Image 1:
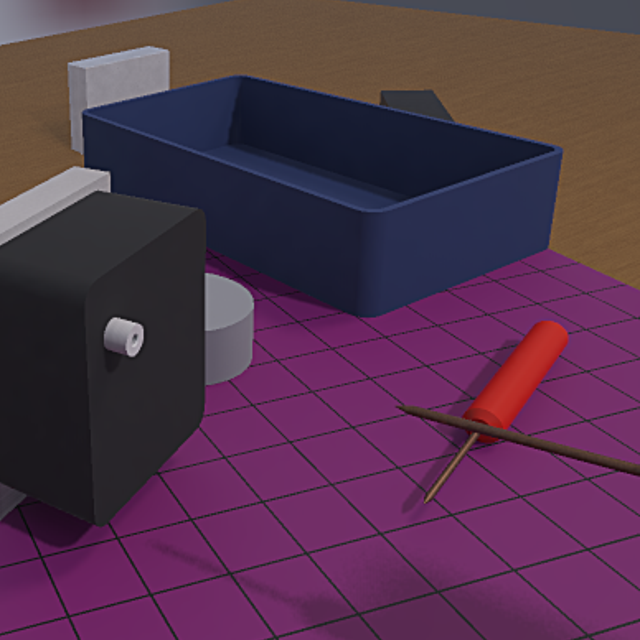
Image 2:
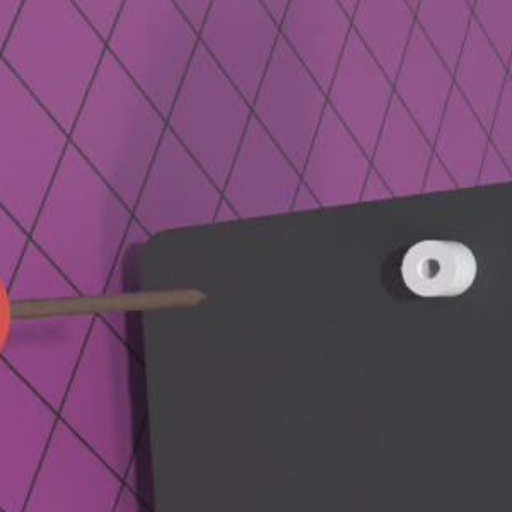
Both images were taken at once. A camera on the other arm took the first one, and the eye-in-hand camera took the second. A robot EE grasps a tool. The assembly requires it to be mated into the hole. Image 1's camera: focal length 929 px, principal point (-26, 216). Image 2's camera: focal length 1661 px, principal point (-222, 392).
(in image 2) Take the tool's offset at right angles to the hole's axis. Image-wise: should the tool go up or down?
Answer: Up
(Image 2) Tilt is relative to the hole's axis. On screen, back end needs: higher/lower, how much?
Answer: Higher, 2°
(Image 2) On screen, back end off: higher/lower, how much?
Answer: Lower, 2°
